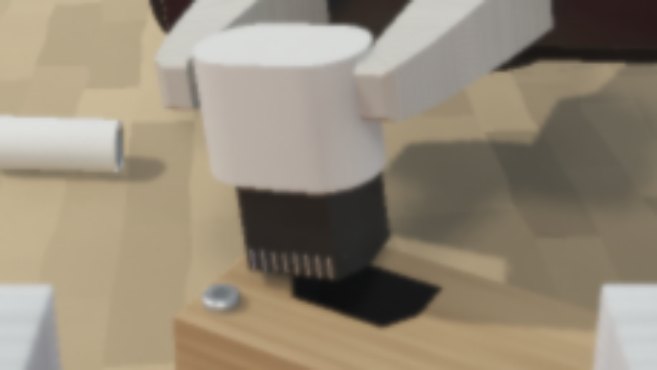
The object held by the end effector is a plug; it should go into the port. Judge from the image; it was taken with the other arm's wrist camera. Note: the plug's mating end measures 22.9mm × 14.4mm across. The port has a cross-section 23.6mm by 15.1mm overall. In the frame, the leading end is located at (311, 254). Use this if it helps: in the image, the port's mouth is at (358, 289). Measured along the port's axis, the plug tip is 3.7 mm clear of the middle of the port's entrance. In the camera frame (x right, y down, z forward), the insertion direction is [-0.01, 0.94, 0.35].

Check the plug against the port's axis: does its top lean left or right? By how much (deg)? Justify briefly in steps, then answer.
Leading end at (311, 254)
30 mm back along its center line: (287, 85)
If it were straight, that would be at (312, 89)
The difference has a component of 25.7 px left
At about 6.32 px/mm, that's 25.7 / 6.32 = 4.1 mm
Its top leans asin(4.1 / 30) = 8° that way, so its leading end points right
Answer: 8 deg left

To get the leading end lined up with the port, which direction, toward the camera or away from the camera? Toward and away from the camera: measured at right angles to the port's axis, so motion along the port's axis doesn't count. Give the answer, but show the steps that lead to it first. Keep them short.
Leading end at (311, 254), port at (358, 289)
Gap along the axis ≈ 3.7 mm
Pushed straight in, it lands at (310, 273)
Its miss has a component of 15.3 px away from the camera
Scale that way ≈ 3.47 px/mm
Offset = 15.3 / 3.47 = 4.4 mm
Answer: Toward

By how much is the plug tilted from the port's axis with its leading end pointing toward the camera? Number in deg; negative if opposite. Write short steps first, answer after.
If it were straight, the plug would be seen about 57° from end-on
It's seen about 62° from end-on
Its top leans 62 - 57 = 5° away from the camera, so its leading end points toward the camera
Answer: +5

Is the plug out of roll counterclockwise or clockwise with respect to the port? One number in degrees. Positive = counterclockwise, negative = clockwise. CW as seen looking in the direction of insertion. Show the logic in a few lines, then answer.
Across its leading end, its midline runs from (250, 247) to (374, 260)
Matched to the port, that would run from (253, 244) to (371, 264)
So it's rolled about 6° counterclockwise
Answer: +6

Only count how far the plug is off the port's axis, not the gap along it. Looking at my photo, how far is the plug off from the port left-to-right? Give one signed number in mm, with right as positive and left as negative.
-7.9 mm

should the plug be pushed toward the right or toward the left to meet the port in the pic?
toward the right

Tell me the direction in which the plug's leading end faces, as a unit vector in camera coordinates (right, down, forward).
[0.12, 0.95, 0.28]

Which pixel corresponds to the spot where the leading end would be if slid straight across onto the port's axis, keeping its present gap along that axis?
(358, 269)

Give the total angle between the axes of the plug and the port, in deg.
9
